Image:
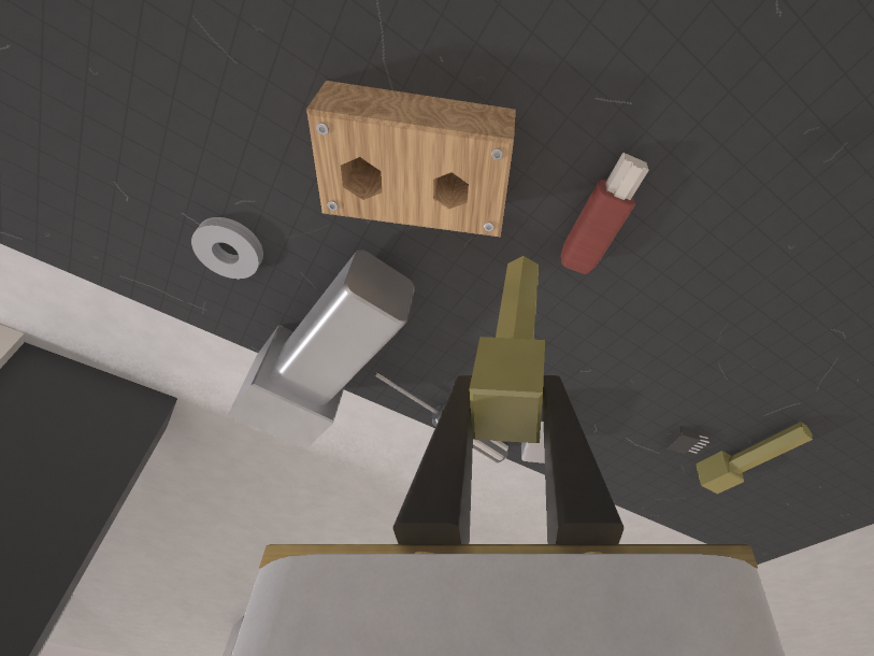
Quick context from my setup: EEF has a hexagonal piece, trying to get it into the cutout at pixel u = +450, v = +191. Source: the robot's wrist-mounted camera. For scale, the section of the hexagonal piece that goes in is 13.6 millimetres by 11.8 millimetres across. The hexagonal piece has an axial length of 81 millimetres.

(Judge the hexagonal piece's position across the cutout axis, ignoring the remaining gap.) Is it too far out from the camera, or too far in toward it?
Too far out from the camera, 12.0 mm.
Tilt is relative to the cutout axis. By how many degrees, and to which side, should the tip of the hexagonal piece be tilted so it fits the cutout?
4° to the left
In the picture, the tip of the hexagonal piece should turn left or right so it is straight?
left
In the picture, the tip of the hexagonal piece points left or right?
right
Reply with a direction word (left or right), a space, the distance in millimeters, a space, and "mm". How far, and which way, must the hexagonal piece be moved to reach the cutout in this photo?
left 31.5 mm
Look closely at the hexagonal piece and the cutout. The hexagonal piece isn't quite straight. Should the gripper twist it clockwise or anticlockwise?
clockwise
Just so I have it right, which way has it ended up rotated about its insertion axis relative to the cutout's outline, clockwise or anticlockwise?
Anticlockwise
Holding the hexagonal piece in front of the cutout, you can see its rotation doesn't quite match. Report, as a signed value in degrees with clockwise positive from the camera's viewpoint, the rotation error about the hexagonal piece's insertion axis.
-8 degrees
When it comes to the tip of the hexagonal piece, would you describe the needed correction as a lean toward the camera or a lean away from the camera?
Toward
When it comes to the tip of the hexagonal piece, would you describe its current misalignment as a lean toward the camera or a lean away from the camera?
Away
